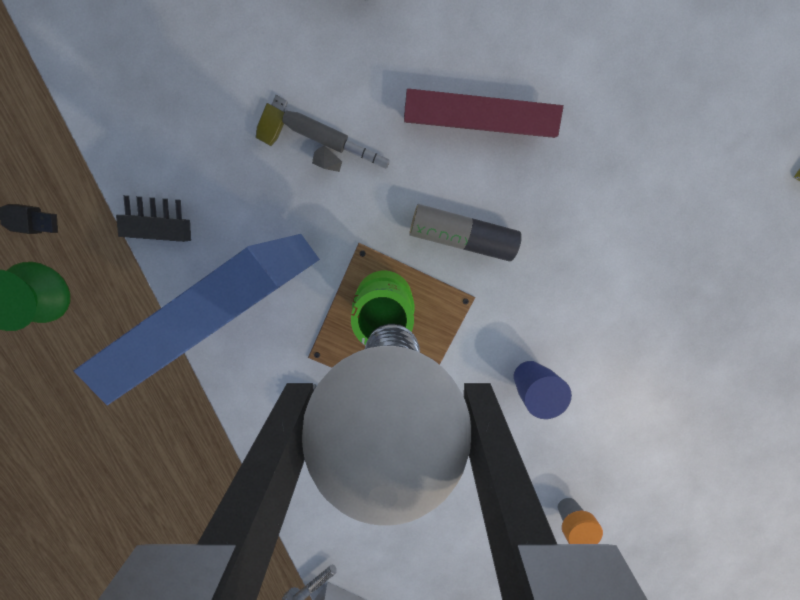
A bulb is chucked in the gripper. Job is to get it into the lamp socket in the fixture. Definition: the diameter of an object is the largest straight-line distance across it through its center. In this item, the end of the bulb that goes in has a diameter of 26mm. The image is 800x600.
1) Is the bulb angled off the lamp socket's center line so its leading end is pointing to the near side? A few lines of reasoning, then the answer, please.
If it were straight, the bulb would be seen about 21° from end-on
It's seen about 27° from end-on
Its tail end leans 27 - 21 = 6° to the far side, so its leading end points to the near side
Final answer: Yes

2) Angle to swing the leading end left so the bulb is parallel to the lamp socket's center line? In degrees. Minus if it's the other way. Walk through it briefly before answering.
Leading end at (392, 348)
50 mm back along its center line: (388, 413)
If it were straight, that would be at (393, 401)
The difference has a component of 4.6 px left
At about 2.92 px/mm, that's 4.6 / 2.92 = 1.6 mm
Its tail end leans asin(1.6 / 50) = 2° that way, so its leading end points right
Final answer: 2

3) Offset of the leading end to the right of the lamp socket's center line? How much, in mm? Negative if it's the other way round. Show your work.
Leading end at (392, 348), lamp socket at (382, 320)
Gap along the axis ≈ 32.1 mm
Pushed straight in, it lands at (392, 327)
Its miss has a component of 9.9 px right
Scale that way ≈ 1.79 px/mm
Offset = 9.9 / 1.79 = 5.5 mm
Final answer: 5.5

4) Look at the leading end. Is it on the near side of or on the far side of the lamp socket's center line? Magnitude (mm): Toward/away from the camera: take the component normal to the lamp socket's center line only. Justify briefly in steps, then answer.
Leading end at (392, 348), lamp socket at (382, 320)
Gap along the axis ≈ 32.1 mm
Pushed straight in, it lands at (392, 327)
Its miss has a component of 6.7 px to the far side
Scale that way ≈ 1.71 px/mm
Offset = 6.7 / 1.71 = 3.9 mm
Final answer: 3.9 mm to the far side

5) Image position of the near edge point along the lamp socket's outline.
(383, 296)

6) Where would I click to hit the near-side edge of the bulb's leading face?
(393, 325)

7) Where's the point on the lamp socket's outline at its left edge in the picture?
(358, 319)

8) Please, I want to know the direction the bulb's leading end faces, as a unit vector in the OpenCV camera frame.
[0.00, -0.33, 0.94]

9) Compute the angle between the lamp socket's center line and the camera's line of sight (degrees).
17

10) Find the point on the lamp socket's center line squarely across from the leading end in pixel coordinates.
(381, 340)
